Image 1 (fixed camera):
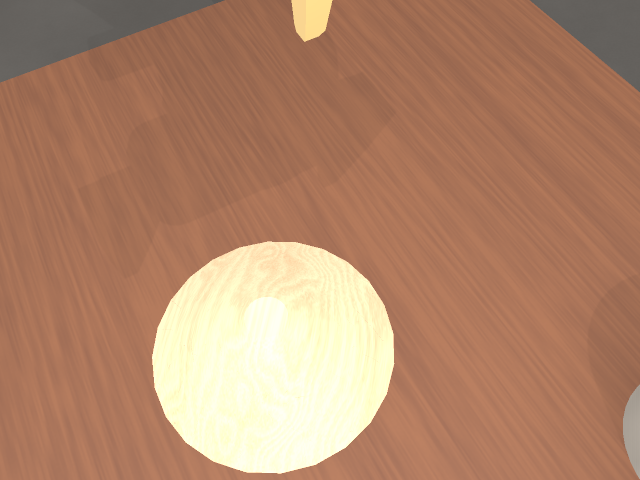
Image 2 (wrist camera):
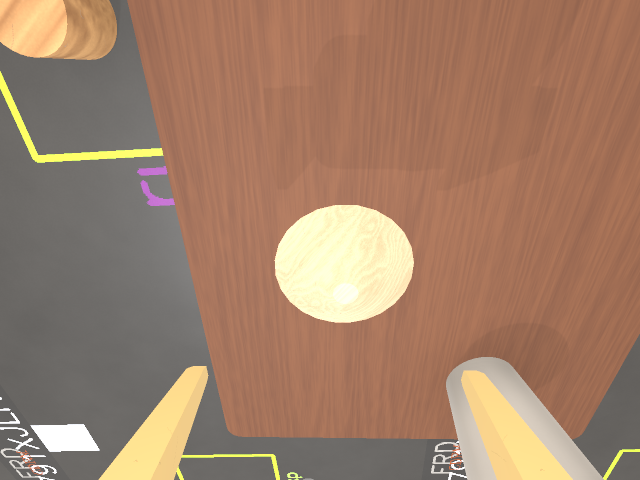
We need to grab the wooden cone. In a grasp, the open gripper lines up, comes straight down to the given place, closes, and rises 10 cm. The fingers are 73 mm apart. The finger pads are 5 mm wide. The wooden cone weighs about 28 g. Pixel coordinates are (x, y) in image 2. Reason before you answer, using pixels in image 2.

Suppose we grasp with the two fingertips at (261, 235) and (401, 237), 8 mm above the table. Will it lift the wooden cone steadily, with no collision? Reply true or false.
Way in: clear.
The fingers overlap it by 4 mm from their tips.
They meet a corner or a slope.
That's too steep for friction to hold.
Answer: false
